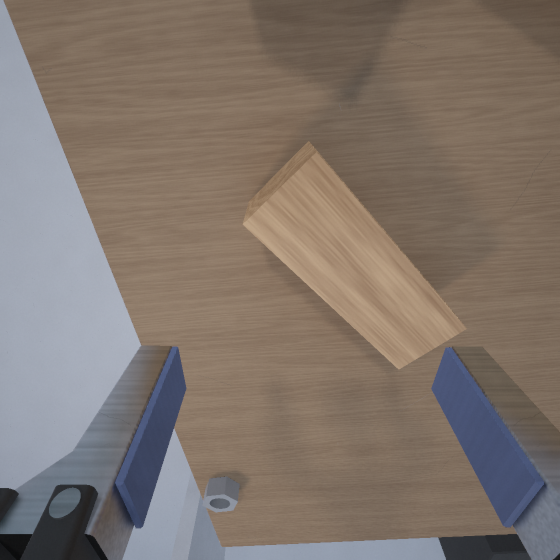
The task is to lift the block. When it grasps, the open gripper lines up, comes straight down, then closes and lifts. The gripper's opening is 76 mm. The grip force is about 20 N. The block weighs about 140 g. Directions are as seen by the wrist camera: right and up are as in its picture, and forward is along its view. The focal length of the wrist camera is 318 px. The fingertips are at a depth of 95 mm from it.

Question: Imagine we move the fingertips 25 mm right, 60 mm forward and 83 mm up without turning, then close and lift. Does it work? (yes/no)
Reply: no

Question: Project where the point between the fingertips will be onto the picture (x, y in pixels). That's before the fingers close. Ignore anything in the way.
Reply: (350, 162)

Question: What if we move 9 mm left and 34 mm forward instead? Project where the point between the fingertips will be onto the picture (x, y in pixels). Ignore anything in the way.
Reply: (280, 344)

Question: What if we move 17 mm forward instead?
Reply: (305, 354)

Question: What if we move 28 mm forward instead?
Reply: (303, 347)

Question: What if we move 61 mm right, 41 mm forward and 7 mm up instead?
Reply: (444, 324)

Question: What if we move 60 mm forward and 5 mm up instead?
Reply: (298, 323)

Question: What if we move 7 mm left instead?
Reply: (286, 368)

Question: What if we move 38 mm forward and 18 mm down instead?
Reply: (301, 384)
